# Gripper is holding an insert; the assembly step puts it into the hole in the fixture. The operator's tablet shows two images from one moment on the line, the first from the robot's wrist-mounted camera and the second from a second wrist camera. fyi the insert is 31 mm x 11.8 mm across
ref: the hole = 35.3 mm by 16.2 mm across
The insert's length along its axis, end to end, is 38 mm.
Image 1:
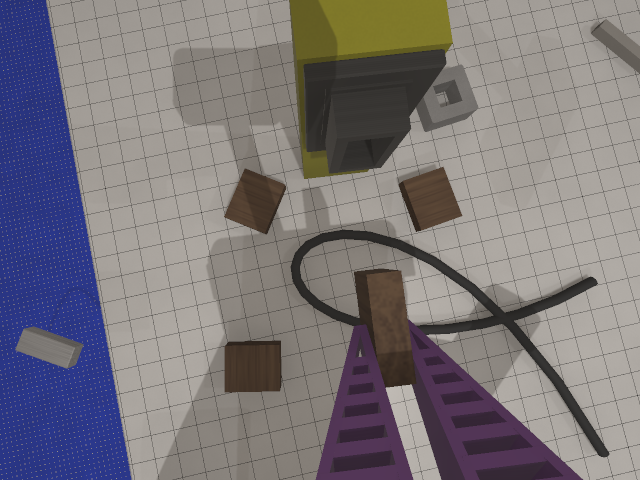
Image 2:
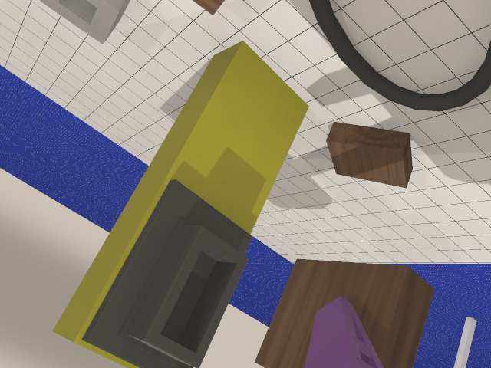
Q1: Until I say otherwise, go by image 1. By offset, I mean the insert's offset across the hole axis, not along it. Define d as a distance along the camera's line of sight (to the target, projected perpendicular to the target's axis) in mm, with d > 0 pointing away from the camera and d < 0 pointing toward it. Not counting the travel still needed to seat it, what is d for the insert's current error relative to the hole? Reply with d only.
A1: -1.0

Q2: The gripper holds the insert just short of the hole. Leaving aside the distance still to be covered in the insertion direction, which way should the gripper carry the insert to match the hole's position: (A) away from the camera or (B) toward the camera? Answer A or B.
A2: A

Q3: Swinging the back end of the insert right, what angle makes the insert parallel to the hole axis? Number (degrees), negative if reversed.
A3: 0
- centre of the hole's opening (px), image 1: [363, 155]
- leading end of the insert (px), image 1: [374, 271]
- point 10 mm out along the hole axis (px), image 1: [366, 180]
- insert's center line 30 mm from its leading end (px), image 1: [384, 350]
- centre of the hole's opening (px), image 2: [201, 296]
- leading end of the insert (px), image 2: [290, 317]
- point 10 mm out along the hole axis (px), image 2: [216, 299]
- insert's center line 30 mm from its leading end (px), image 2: [376, 334]
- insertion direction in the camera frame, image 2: [-0.61, 0.08, 0.79]
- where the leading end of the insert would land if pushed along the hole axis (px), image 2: [203, 300]
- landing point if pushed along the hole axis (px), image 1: [359, 155]
